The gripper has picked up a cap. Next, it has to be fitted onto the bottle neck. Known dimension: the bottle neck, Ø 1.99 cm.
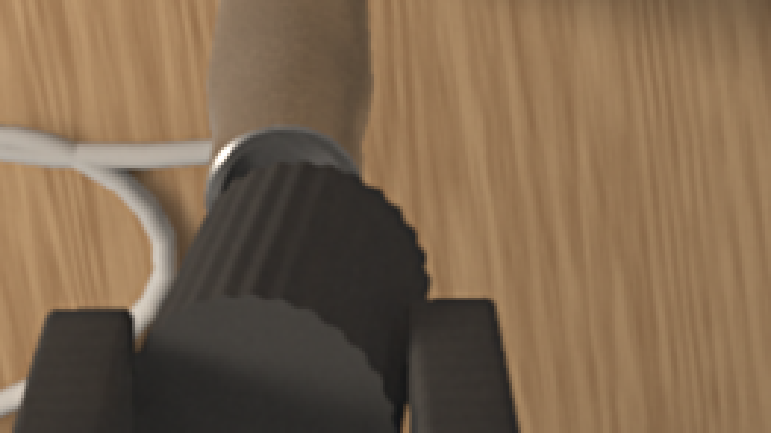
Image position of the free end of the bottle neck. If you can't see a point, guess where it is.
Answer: (284, 201)

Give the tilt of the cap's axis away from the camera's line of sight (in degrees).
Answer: 36.8

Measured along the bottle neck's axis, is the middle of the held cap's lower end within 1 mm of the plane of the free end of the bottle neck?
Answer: no

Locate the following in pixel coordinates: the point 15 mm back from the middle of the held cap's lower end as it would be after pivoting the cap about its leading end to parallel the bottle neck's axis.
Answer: (310, 364)

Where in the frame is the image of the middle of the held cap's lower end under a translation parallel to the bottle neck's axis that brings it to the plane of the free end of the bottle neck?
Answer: (312, 194)

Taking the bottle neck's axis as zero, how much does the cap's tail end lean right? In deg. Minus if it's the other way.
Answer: -12.0

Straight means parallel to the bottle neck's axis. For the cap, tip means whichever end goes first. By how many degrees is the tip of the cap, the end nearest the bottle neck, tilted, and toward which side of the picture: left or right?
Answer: 12.0° to the right

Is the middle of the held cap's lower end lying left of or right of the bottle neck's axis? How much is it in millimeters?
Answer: 3.4 mm right

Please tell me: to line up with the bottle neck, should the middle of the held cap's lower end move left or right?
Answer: left

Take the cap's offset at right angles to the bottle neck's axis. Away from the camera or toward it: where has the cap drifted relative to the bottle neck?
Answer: Toward it

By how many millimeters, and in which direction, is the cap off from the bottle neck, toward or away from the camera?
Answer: 0.9 mm toward the camera

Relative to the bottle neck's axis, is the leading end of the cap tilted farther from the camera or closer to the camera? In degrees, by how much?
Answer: 0.8° closer
